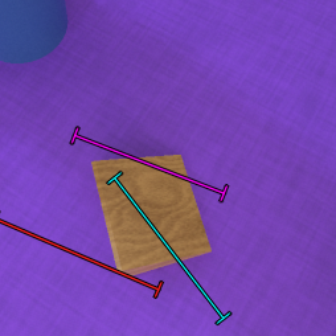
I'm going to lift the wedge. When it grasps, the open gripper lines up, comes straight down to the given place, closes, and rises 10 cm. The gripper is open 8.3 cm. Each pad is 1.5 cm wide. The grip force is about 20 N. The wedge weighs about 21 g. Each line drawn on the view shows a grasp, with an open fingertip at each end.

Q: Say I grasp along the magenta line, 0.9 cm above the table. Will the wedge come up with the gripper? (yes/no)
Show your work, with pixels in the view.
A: Open fingertips: (74, 135) and (223, 193)
Way in: clear.
The fingers overlap it by 1.2 cm from their tips.
They meet a corner or a slope.
That's too steep for friction to hold.
Answer: no
